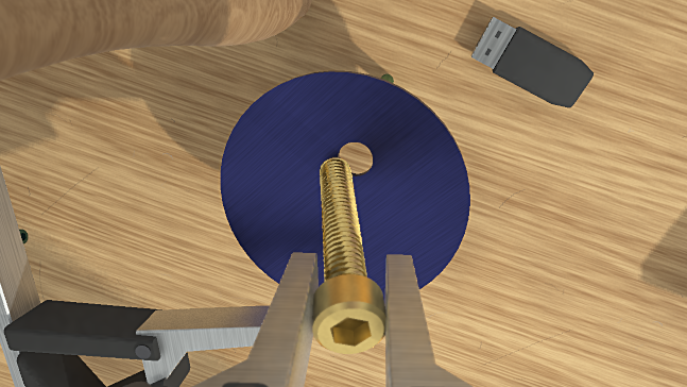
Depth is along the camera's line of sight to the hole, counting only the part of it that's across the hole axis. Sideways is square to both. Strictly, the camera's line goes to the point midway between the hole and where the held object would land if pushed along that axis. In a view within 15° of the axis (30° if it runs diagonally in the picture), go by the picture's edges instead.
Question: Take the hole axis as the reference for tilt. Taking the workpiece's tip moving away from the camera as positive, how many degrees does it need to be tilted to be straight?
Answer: 2°
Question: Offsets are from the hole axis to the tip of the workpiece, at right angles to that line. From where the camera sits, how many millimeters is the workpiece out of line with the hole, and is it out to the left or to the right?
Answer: 4 mm, to the left
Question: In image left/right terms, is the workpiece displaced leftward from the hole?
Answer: Yes
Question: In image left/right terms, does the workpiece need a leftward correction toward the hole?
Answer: No
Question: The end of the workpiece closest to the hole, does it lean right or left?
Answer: It leans left.
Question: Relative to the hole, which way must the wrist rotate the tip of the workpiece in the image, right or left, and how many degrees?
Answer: Right, 17 degrees
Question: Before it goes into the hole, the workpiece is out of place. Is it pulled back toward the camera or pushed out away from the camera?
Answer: Pushed out
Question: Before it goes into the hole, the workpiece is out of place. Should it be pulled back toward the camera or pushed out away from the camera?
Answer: Pulled back
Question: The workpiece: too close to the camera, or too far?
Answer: Too far
